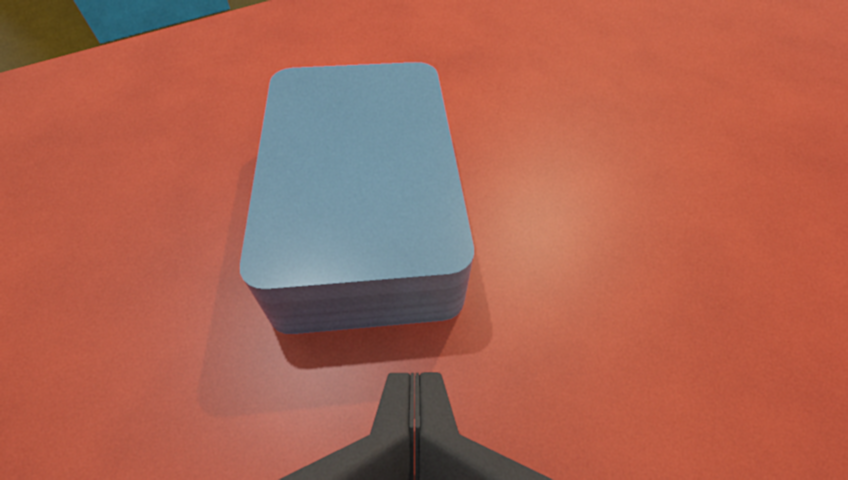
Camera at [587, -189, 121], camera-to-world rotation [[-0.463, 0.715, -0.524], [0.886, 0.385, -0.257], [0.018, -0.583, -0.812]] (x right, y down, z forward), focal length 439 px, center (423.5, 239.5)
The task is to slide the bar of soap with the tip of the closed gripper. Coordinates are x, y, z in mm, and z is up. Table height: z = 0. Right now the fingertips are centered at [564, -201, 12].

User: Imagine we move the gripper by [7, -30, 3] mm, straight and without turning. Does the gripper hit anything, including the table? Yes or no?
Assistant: No

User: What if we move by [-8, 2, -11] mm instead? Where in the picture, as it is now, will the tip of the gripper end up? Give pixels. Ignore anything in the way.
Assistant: [435, 403]

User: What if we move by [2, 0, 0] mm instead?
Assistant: [411, 425]

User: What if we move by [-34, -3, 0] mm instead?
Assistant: [462, 301]
